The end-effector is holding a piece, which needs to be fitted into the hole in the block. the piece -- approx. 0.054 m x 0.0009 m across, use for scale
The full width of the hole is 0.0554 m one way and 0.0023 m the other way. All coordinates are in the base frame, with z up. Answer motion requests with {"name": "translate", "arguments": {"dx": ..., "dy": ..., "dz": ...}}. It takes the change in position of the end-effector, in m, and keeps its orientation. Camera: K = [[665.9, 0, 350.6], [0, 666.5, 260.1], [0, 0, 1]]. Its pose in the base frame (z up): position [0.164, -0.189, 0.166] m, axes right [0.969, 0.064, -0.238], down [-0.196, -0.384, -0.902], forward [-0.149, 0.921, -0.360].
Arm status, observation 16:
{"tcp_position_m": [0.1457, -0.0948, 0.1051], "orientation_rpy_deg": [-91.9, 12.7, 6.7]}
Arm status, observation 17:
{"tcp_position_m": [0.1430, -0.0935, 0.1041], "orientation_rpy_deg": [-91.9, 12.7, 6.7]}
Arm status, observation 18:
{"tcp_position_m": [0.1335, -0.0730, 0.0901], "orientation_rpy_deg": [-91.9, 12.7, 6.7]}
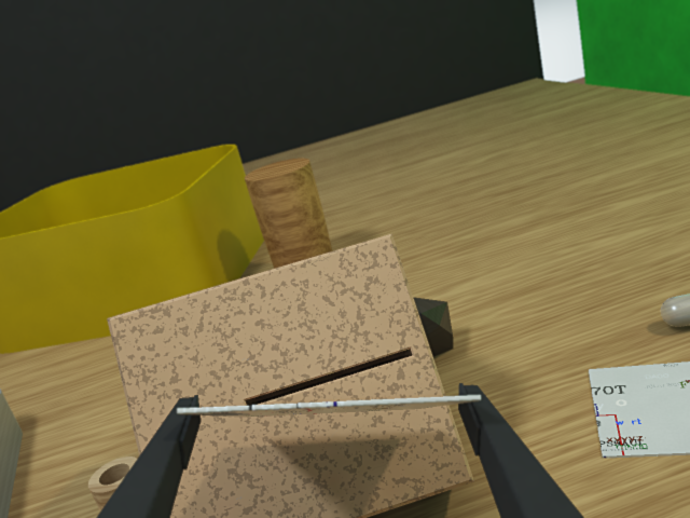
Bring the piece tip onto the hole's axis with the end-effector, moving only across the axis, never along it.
{"name": "translate", "arguments": {"dx": 0.0013, "dy": 0.0059, "dz": 0.0085}}
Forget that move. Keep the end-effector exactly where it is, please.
{"name": "translate", "arguments": {"dx": 0.0000, "dy": 0.0000, "dz": 0.0000}}
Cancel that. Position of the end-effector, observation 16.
[0.1457, -0.0948, 0.1051]
